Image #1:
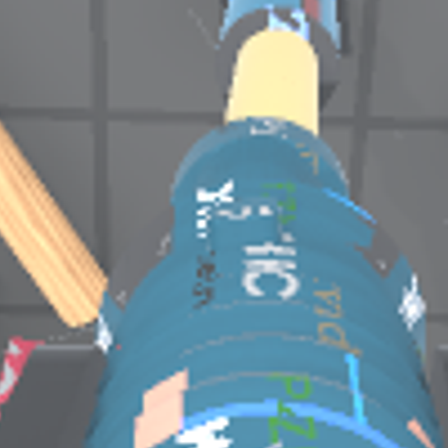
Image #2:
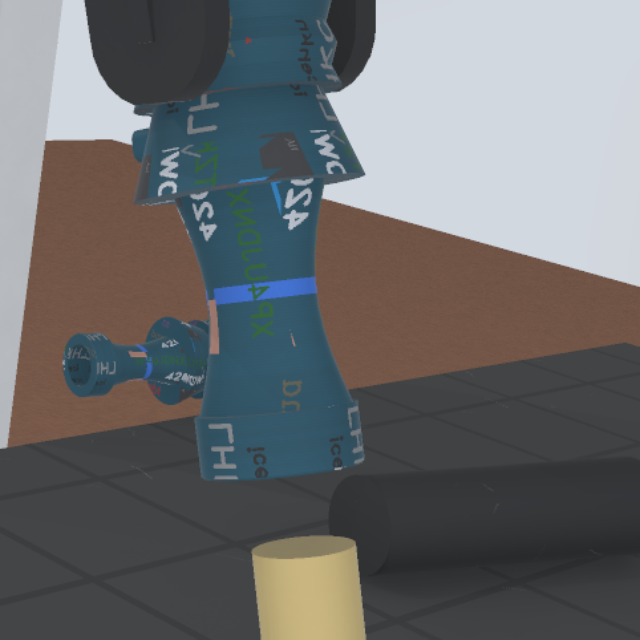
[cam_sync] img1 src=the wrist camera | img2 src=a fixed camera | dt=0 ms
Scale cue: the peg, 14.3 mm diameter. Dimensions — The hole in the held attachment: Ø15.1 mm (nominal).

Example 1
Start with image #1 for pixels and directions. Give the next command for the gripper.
Swing the held attachment's rear end 2° left and 3° away from the camera, pivoting on its leading end. Shift the held attachment 0.6 mm right and 1.8 mm away from the camera. Then guide it straight on.
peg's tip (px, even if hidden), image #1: (266, 183)
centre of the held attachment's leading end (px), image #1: (260, 201)
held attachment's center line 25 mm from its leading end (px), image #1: (261, 280)
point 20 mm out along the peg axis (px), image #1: (260, 246)
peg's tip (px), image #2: (303, 547)
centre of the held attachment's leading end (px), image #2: (282, 469)
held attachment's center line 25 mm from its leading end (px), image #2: (260, 289)
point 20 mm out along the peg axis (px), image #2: (288, 403)
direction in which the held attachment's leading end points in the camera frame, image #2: [0.12, 0.99, -0.04]
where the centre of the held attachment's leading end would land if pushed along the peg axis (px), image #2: (290, 546)
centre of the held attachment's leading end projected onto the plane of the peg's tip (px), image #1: (263, 170)
